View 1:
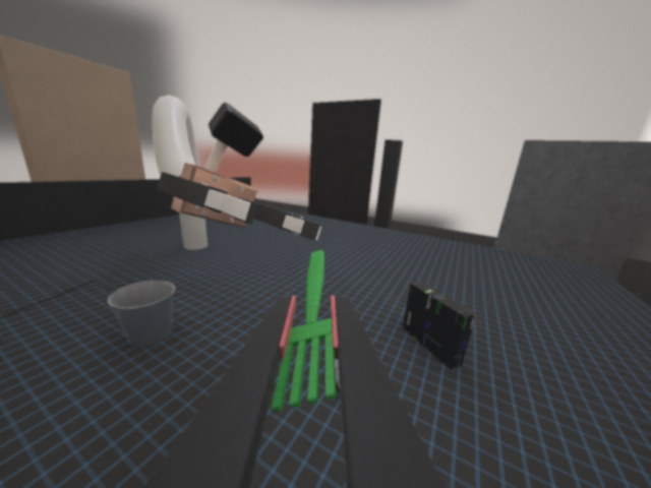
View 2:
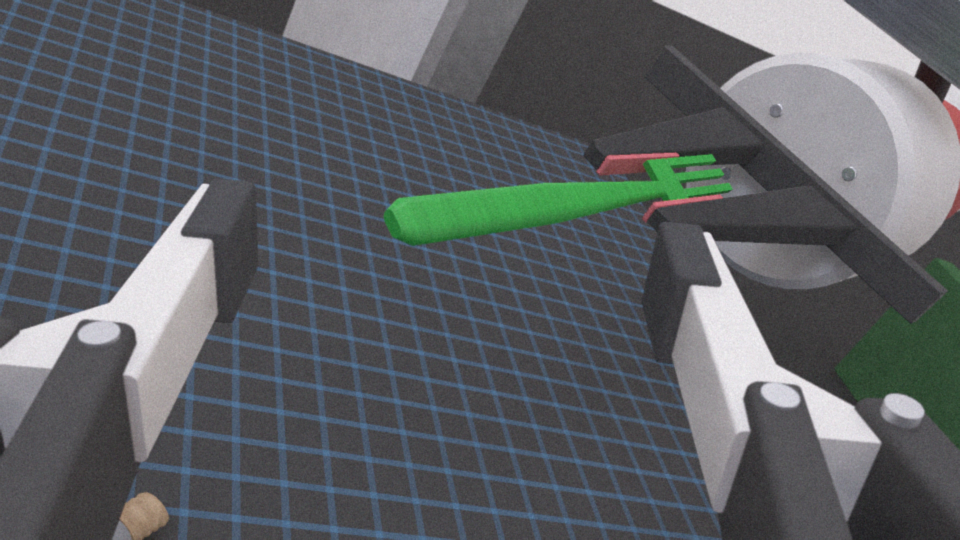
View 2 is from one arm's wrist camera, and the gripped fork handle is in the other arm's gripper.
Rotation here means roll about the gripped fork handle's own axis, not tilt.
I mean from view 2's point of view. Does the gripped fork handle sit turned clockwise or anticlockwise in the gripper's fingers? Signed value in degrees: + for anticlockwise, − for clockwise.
-16.0
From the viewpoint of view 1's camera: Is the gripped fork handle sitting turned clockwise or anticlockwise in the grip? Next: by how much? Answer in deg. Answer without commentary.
16.0° anticlockwise
